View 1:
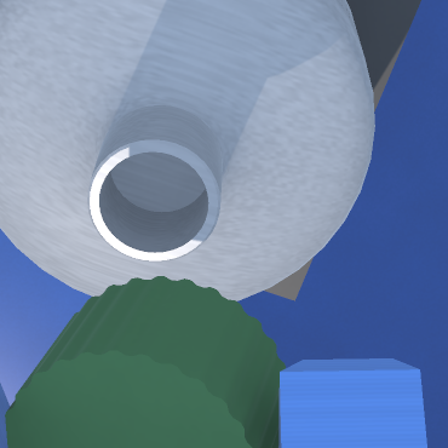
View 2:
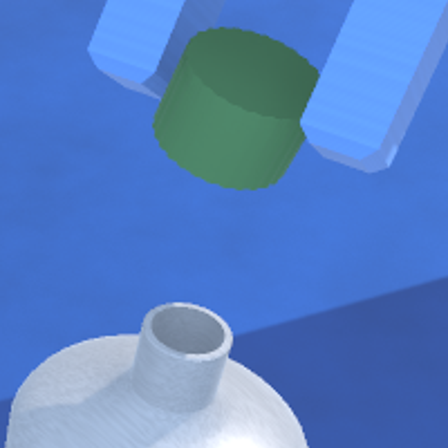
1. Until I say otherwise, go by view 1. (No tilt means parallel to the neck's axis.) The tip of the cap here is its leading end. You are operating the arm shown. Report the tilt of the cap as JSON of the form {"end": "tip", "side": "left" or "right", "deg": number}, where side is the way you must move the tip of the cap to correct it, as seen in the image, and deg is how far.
{"end": "tip", "side": "left", "deg": 11.6}

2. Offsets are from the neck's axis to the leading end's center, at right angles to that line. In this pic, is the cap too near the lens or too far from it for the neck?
Too far

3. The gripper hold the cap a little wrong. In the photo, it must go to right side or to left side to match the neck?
Left side
